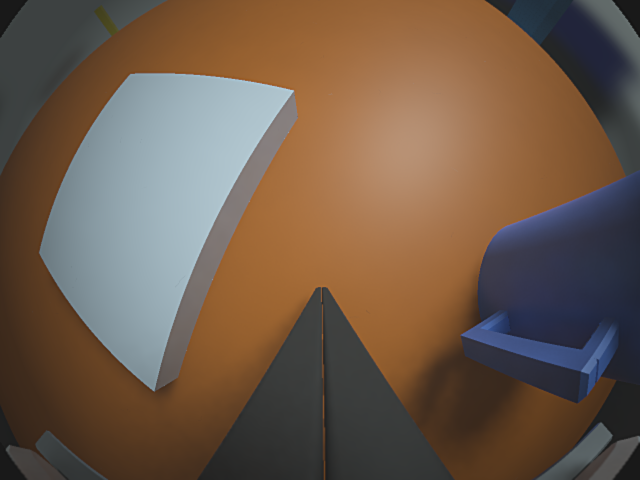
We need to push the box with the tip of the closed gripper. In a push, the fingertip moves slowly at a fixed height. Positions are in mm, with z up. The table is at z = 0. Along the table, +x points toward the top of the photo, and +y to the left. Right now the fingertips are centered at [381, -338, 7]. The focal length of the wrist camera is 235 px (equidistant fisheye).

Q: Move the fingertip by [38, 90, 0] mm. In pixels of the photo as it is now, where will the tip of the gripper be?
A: [165, 216]

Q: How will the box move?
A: It slides along with almost no turn.
